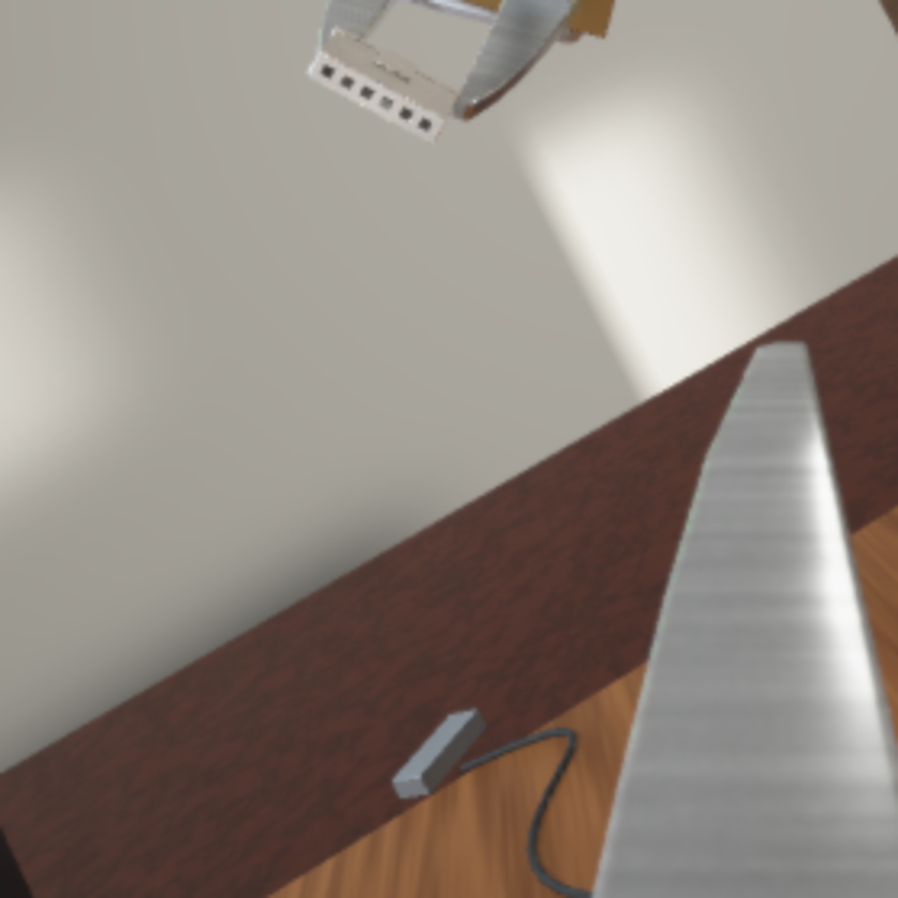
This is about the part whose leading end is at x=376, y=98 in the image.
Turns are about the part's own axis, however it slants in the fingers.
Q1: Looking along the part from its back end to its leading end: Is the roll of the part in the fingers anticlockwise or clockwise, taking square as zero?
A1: Anticlockwise
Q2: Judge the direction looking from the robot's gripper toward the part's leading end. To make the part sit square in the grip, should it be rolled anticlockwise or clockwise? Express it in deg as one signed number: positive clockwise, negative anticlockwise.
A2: +16
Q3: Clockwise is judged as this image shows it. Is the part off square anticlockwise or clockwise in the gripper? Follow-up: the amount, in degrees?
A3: 16° clockwise
